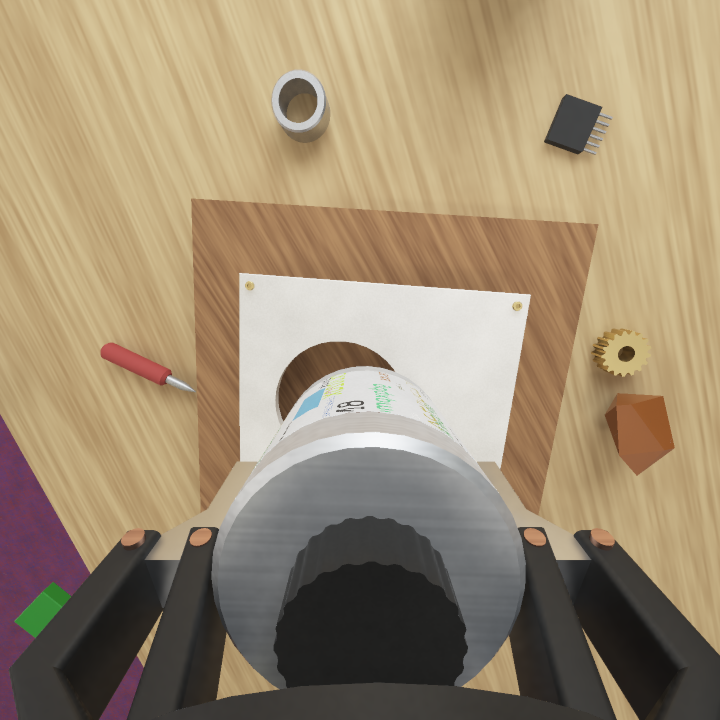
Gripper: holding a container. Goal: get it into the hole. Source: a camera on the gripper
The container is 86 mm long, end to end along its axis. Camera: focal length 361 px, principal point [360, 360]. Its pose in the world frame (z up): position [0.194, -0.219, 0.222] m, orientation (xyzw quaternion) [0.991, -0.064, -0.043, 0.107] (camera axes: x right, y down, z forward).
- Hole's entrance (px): [339, 405]
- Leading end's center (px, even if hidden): [364, 443]
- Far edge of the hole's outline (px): [325, 463]
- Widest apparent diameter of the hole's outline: 131 px
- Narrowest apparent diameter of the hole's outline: 123 px
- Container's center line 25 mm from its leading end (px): [365, 472]
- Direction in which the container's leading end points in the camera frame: [0.00, -0.16, 0.99]
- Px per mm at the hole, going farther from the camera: 1.9
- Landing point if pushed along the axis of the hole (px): [369, 407]
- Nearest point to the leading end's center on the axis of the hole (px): [326, 440]

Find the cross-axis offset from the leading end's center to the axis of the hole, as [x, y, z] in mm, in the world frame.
[-14.7, 2.7, 0.0]

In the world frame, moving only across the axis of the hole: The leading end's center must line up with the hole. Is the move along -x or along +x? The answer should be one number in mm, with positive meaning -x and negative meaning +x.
14.7

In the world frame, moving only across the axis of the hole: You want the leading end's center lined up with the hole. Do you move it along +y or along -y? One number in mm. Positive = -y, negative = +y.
-2.7

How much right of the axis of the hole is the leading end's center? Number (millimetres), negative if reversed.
14.7

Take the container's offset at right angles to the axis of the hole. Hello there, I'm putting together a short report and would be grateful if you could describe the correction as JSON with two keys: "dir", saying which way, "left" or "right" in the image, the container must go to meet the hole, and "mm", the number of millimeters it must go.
{"dir": "left", "mm": 14.7}

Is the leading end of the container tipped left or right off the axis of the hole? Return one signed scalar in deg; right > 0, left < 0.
-3

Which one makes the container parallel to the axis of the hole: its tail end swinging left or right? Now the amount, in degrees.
3° left

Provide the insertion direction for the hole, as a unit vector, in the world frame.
[0.00, 0.00, -1.00]

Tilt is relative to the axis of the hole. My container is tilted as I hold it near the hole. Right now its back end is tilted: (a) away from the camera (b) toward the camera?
b

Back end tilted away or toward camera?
toward
